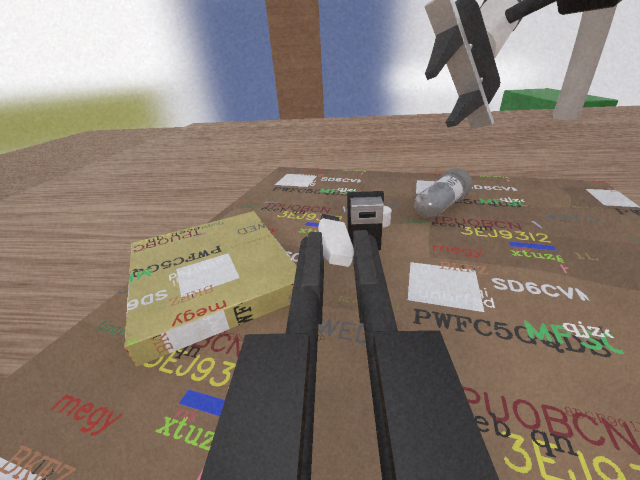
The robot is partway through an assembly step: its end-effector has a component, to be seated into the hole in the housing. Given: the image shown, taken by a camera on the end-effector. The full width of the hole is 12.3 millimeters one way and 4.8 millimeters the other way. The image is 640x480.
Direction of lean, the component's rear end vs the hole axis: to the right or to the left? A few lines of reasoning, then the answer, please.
Tip at (329, 217)
50 mm back along its center line: (340, 257)
If it were straight, that would be at (328, 260)
The difference has a component of 11.3 px to the right
At about 1.83 px/mm, that's 11.3 / 1.83 = 6.2 mm
Its rear end leans asin(6.2 / 50) = 7° that way, so its tip points to the left
Answer: right
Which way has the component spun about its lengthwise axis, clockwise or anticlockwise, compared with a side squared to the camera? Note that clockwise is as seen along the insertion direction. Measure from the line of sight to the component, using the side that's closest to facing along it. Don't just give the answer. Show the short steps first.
Across its tip, its midline runs from (321, 216) to (337, 219)
Square to the camera, that would run from (321, 220) to (337, 215)
So it's rolled about 29° clockwise
Answer: clockwise
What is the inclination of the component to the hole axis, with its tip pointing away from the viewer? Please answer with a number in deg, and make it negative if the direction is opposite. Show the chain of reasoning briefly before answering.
Tip at (329, 217)
50 mm back along its center line: (340, 257)
If it were straight, that would be at (328, 260)
The difference has a component of 1.2 px toward the viewer
At about 1.5 px/mm, that's 1.2 / 1.5 = 0.8 mm
Its rear end leans asin(0.8 / 50) = 1° that way, so its tip points away from the viewer
Answer: 1
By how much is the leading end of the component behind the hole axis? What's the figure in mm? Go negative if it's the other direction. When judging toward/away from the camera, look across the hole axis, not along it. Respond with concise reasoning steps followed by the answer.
Tip at (329, 217), hole at (367, 214)
Gap along the axis ≈ 9.6 mm
Pushed straight in, it lands at (329, 211)
Its miss has a component of 7.4 px toward the viewer
Scale that way ≈ 1.24 px/mm
Offset = 7.4 / 1.24 = 6.0 mm
Answer: -6.0
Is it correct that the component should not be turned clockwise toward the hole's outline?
Yes
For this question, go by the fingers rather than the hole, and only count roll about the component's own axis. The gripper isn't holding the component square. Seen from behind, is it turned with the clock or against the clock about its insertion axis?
It's turned with the clock.
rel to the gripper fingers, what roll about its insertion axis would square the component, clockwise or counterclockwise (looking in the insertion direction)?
counterclockwise
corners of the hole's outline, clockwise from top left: (358, 212), (376, 211), (375, 217), (358, 218)
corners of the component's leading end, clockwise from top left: (321, 213), (338, 216), (336, 222), (320, 219)
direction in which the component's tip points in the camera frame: [-0.10, -0.49, 0.87]
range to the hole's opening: 21.4 cm
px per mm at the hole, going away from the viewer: 1.2
